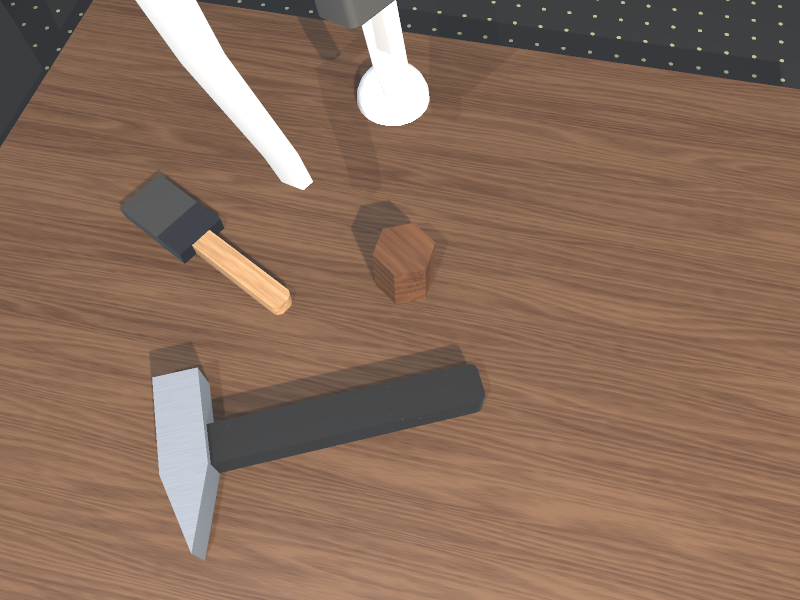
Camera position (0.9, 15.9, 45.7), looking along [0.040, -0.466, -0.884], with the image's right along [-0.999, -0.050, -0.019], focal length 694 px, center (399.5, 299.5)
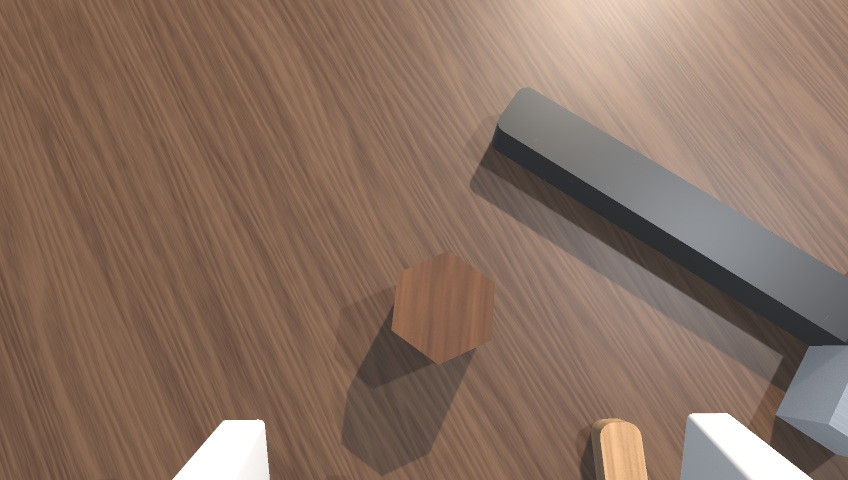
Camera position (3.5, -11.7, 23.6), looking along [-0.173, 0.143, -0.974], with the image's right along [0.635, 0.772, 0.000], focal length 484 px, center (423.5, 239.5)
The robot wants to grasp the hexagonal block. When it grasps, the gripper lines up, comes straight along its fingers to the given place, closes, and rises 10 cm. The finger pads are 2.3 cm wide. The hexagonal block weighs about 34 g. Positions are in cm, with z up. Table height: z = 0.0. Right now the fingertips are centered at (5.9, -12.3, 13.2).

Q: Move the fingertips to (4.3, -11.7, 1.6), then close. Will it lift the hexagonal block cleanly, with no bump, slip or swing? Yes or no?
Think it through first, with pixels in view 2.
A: Open fingertips: (341, 367) and (528, 364)
Their height above the table: 1.6 cm
Way in: clear.
The fingers overlap it by 2.1 cm from their tips.
They only catch its edge, so the first finger pushes it aside.
Answer: No
